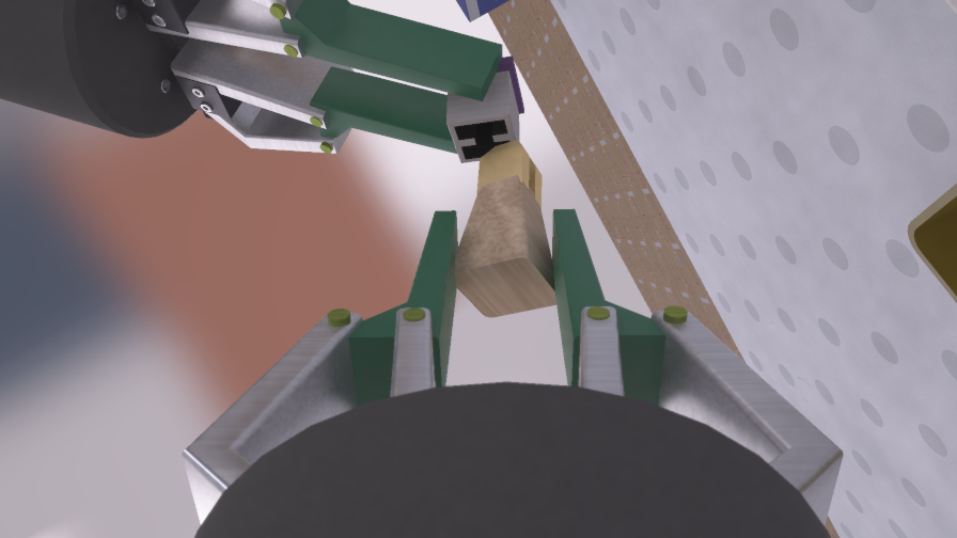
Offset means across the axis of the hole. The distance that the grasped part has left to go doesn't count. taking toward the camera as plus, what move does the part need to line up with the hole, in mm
+0.7 mm
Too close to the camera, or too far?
Too far.
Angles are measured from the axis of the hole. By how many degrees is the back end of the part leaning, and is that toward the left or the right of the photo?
3°, toward the left.
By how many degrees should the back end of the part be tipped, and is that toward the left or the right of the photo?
3°, toward the right.
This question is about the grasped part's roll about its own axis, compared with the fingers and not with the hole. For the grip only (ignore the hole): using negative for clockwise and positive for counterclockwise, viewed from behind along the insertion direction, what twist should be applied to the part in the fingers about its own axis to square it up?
-25°
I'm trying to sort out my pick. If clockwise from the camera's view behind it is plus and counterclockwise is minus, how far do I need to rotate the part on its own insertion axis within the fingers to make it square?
25°
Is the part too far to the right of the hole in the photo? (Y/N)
Y
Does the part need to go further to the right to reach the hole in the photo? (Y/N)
N
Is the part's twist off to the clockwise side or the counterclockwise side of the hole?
counterclockwise
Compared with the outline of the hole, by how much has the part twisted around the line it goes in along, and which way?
Anticlockwise, 15°.
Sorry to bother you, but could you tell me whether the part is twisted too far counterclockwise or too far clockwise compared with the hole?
Counterclockwise
